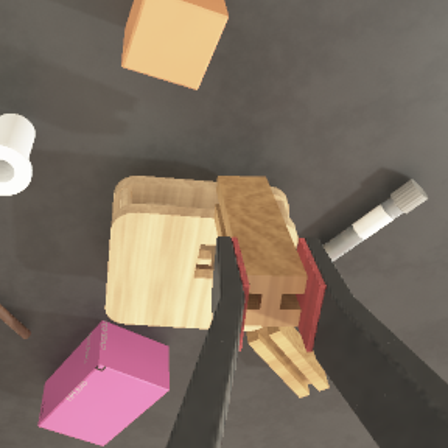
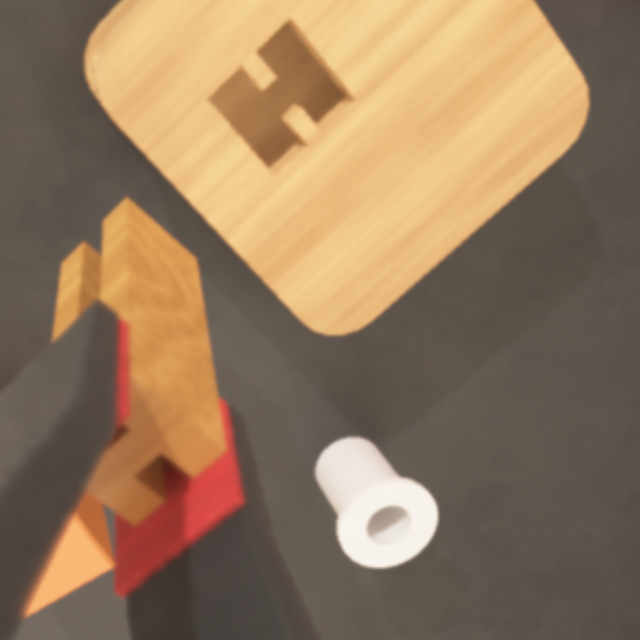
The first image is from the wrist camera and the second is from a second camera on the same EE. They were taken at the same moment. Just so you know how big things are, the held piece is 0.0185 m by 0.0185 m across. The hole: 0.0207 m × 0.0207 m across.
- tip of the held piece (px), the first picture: (239,197)
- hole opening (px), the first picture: (220,263)
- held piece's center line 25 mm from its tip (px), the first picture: (249,231)
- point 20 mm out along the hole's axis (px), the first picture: (224,297)
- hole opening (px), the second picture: (283,100)
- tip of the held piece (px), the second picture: (129,261)
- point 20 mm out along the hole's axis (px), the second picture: (315,116)
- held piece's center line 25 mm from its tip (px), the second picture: (130,322)
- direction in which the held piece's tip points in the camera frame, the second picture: [0.00, -0.54, 0.84]
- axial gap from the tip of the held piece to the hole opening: 5.4 mm
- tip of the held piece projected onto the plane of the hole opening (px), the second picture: (125,253)
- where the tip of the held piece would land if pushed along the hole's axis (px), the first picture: (237,188)

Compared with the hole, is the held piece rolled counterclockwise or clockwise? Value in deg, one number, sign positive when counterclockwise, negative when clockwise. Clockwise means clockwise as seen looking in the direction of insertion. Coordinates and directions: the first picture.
+4

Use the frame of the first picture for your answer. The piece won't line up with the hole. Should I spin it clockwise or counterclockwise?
Spin it 4° clockwise.

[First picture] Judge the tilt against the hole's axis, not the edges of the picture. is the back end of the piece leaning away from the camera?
no

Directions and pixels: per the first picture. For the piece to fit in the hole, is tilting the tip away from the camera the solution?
No

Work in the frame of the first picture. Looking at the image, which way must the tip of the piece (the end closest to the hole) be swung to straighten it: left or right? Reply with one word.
right

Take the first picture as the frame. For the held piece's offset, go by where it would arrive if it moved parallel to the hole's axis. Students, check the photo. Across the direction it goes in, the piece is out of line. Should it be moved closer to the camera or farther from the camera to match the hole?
Farther
